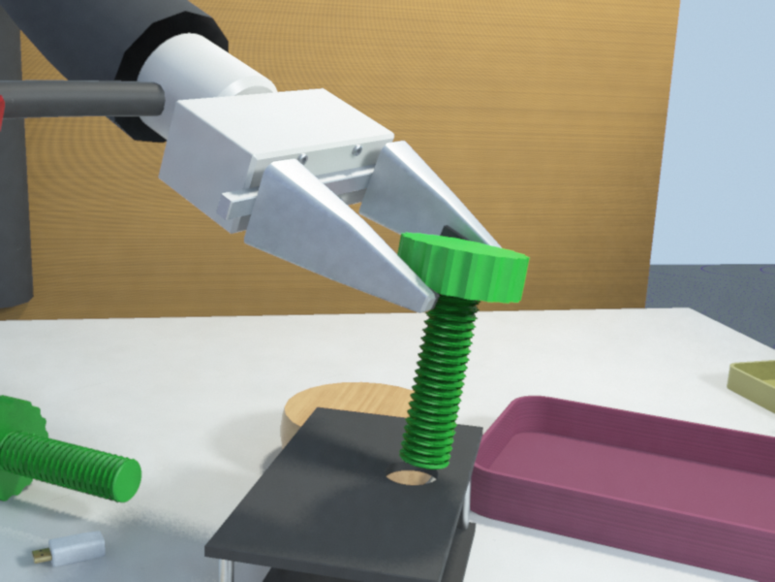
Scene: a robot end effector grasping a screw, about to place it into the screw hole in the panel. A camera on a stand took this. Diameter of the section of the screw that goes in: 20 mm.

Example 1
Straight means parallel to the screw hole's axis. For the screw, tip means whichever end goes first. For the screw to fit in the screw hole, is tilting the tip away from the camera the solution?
Yes
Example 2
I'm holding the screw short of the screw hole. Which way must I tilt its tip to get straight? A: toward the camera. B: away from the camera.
B
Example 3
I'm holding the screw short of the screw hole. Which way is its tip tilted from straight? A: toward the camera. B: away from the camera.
A
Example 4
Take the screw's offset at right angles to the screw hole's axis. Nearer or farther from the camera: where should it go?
farther
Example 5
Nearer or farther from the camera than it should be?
nearer
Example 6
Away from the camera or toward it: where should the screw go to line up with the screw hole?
Away from it
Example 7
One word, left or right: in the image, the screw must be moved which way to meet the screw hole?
left
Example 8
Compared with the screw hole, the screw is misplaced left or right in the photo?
Right
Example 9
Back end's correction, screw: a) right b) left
b
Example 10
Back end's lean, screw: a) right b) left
a
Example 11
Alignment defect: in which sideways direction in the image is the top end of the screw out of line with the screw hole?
Right
